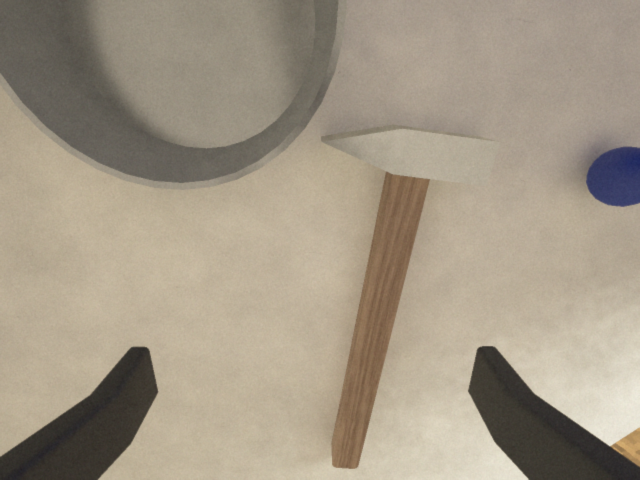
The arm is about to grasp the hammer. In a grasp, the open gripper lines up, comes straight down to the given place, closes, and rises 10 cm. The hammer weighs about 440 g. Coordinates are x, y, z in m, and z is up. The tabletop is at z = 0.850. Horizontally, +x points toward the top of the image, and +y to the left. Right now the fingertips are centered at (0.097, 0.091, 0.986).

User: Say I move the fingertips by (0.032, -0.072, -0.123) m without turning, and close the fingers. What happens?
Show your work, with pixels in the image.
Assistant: Open fingertips: (347, 183) and (518, 184)
Their height above the table: 0.014 m
Way in: clear.
The fingers overlap it by 0.011 m from their tips.
Width at the pads: 0.056 m
Once gripped, the pads press on it about 10° from head-on.
Weight: about 440 g
Center of mass: (410, 185), 0.011 m horizontally from the middle of where it's gripped
The pads can hold that.
Answer: It's held firmly, and lifts cleanly.

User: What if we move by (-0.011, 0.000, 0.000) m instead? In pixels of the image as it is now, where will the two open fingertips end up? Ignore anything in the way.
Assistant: (160, 397) and (467, 396)

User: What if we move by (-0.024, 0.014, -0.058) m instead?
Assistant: (180, 326) and (390, 326)
